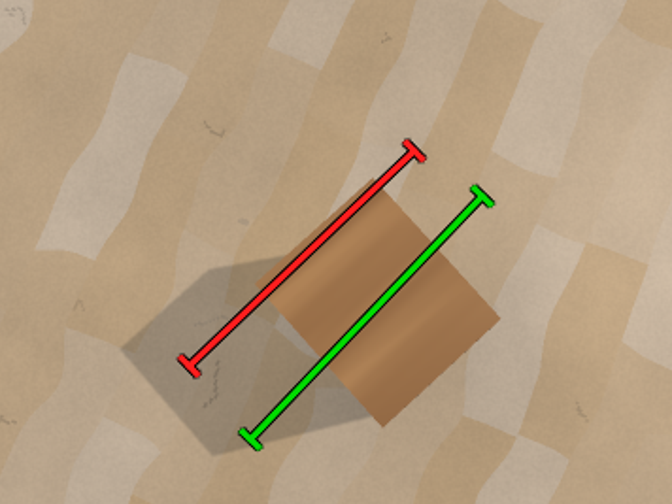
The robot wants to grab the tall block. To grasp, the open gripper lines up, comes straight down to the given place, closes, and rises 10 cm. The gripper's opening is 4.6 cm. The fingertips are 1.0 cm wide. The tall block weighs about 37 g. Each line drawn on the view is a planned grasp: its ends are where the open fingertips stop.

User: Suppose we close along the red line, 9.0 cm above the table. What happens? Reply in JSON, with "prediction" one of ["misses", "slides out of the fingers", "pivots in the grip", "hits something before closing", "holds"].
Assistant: {"prediction": "holds"}
